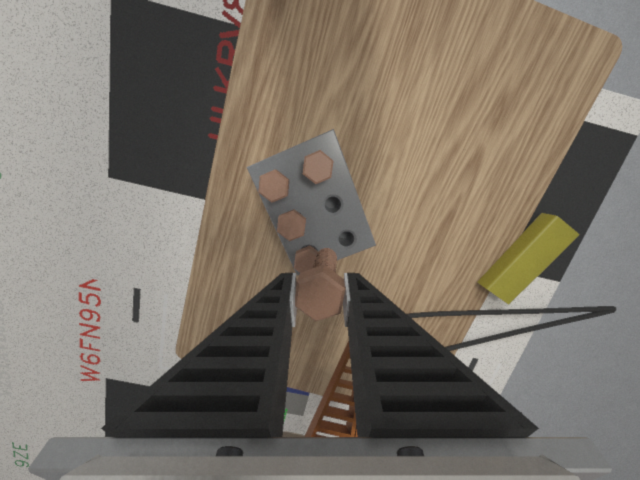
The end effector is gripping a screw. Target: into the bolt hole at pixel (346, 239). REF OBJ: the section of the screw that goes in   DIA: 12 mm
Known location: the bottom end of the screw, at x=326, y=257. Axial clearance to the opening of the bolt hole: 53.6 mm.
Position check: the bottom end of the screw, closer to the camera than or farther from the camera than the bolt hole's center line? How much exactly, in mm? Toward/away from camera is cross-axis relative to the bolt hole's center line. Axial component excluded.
8.0 mm closer
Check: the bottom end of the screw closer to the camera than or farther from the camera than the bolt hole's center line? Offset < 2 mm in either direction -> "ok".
Closer
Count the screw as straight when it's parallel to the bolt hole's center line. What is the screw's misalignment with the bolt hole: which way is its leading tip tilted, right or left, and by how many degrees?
Right, 4.9 degrees
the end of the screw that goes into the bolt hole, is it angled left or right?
right
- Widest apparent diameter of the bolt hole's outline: 16 px
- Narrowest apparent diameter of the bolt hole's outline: 15 px
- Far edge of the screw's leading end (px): x=328, y=266
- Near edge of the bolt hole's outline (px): x=344, y=232
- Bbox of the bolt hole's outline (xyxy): [338, 231, 354, 247]
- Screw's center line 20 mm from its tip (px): x=324, y=271
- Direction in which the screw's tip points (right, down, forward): [0.09, -0.27, 0.96]
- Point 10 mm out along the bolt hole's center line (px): x=348, y=243
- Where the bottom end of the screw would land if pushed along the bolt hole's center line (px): x=324, y=234
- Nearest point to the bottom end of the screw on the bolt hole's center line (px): x=356, y=264
